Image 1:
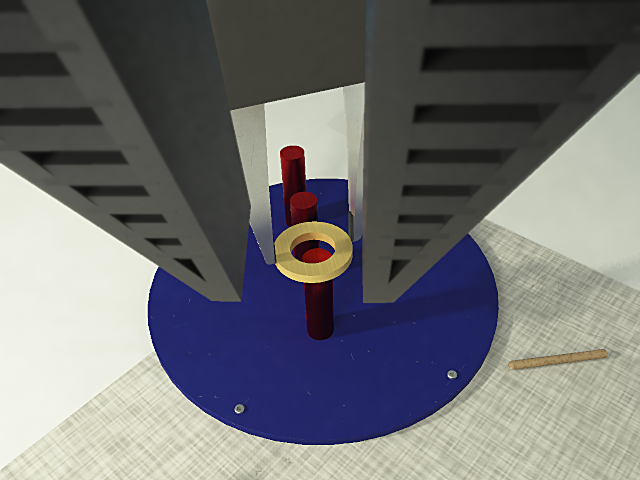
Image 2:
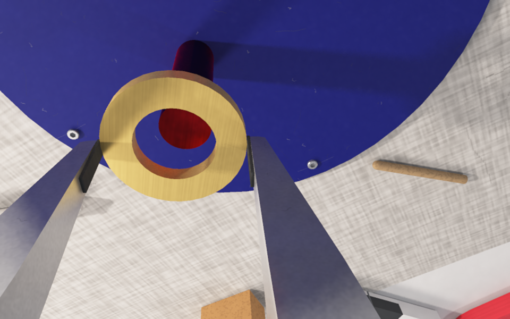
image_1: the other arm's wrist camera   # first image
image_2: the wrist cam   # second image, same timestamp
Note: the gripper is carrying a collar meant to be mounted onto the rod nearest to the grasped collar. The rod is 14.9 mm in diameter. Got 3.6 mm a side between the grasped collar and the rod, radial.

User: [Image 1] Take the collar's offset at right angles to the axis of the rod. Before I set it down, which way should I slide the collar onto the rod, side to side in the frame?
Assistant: Right
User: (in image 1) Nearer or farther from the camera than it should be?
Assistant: nearer
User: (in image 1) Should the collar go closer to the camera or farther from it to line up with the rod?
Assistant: Farther
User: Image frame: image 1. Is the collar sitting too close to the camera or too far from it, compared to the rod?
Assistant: Too close
